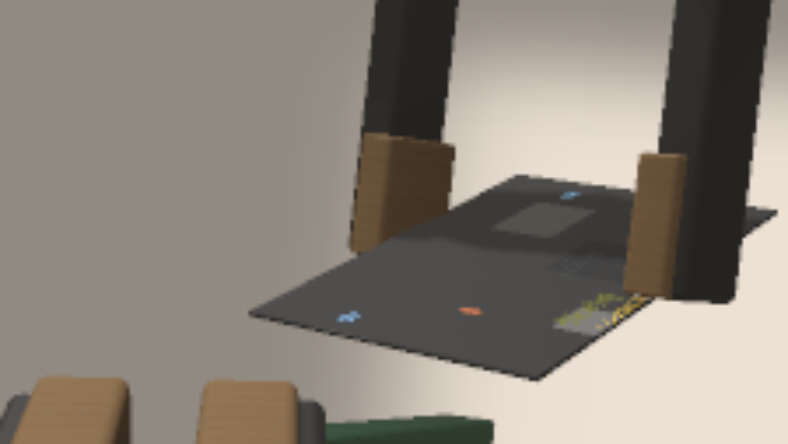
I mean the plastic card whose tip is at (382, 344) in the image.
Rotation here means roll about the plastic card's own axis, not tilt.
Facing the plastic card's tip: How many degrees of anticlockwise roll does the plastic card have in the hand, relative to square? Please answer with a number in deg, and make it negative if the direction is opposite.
-6

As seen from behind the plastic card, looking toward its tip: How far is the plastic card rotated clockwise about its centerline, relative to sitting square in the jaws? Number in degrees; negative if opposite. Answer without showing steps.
-6

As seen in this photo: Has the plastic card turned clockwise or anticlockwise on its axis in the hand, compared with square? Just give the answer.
clockwise

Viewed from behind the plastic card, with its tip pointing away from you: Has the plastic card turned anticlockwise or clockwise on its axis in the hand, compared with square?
anticlockwise
